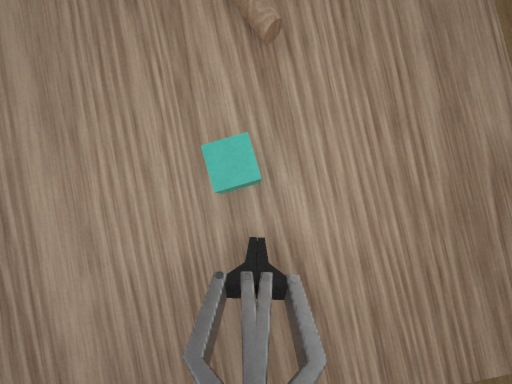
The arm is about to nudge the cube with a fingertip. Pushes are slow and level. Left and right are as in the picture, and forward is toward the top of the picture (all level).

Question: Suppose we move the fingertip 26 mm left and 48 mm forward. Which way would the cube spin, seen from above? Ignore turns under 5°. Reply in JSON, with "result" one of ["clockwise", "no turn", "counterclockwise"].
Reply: {"result": "clockwise"}

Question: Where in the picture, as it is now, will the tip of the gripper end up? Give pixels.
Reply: [220, 176]

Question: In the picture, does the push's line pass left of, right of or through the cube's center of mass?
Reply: Left of it
